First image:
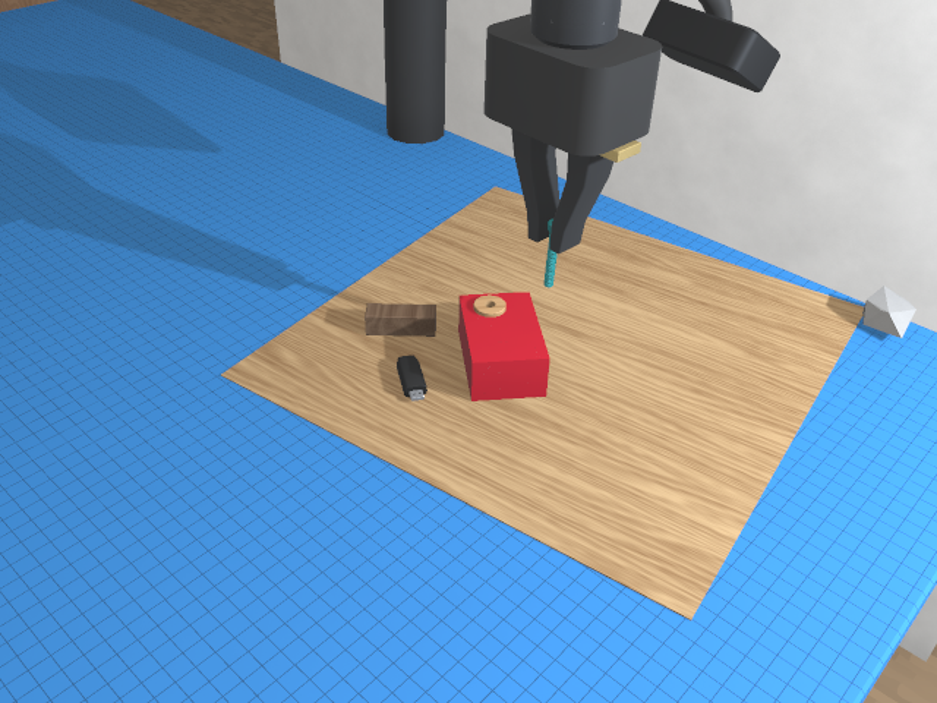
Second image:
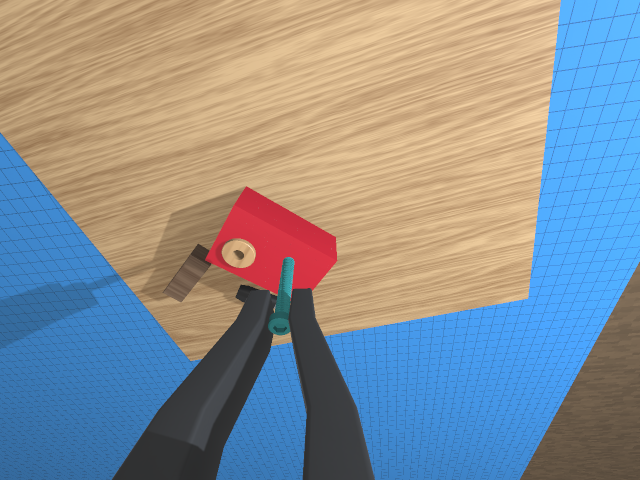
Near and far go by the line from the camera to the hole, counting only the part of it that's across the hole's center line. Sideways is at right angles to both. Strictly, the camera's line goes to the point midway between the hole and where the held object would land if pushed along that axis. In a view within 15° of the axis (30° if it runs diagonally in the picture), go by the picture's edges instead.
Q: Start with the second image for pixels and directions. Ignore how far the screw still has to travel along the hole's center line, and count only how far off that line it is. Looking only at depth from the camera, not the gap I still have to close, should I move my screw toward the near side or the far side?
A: Toward the far side.
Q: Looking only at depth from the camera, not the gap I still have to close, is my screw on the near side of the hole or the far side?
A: It's on the near side.
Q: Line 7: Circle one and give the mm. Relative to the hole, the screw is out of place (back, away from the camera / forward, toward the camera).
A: Forward, toward the camera, 26 mm
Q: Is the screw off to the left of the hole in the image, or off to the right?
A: It's off to the right.
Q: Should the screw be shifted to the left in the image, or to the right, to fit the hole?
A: It should be shifted to the left.
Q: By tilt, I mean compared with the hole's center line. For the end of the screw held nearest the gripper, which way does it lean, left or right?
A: right
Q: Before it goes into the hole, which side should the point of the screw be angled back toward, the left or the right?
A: It should be angled back toward the right.
